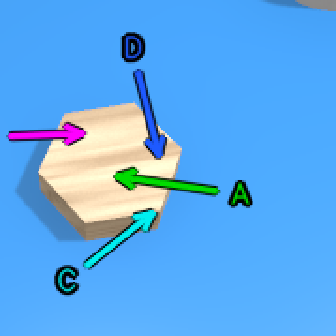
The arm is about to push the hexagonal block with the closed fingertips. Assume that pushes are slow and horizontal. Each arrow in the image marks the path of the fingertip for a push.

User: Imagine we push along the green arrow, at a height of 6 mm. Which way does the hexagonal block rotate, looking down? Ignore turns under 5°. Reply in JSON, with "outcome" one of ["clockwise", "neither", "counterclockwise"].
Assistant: {"outcome": "neither"}
